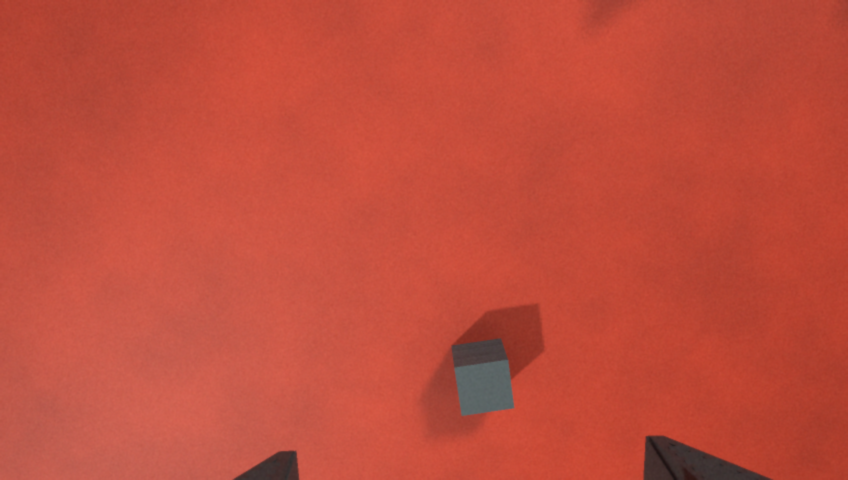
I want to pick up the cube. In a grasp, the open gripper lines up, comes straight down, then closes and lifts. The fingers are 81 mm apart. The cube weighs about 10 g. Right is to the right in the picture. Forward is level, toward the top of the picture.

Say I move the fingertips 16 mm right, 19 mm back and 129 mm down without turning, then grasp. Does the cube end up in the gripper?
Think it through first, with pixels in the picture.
Open fingertips: [389, 336] and [574, 328]
Their height above the table: 5 mm
Way in: clear.
The fingers overlap it by 18 mm from their tips.
Width at the pads: 21 mm
Once gripped, the pads press on it about 5° from head-on.
Weight: about 10 g
Center of mass: [481, 376], 12 mm horizontally from the middle of where it's gripped
The pads can hold that.
Answer: Yes.

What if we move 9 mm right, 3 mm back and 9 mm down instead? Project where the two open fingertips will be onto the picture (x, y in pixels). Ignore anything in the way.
[342, 465] and [665, 451]

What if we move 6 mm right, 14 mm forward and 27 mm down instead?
[336, 371] and [635, 359]
